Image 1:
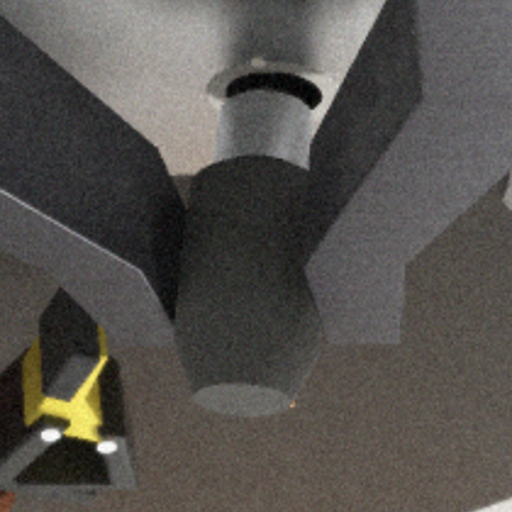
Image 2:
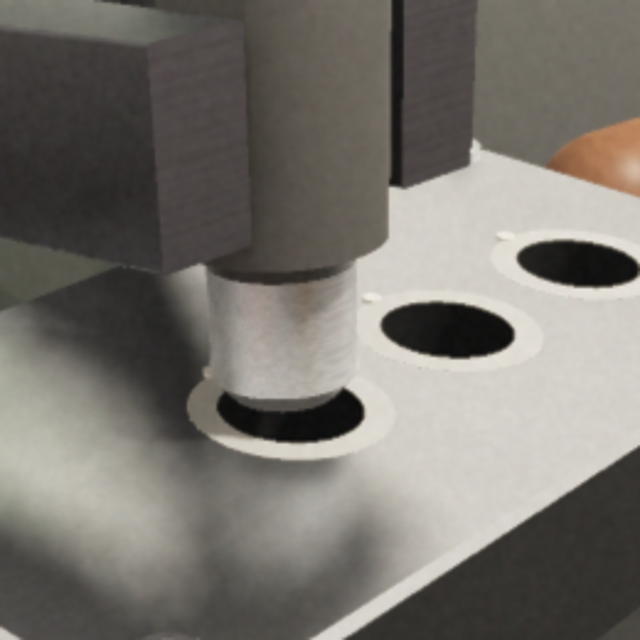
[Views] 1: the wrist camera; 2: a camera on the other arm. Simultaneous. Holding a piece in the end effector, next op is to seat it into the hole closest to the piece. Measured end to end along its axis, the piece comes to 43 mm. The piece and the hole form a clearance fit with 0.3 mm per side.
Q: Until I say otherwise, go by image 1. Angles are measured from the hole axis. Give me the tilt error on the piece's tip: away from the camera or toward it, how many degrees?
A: Away from the camera, 6°

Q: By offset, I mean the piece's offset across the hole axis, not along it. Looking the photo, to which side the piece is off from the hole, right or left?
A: Left

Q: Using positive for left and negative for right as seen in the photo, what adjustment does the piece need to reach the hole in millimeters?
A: -0.8 mm
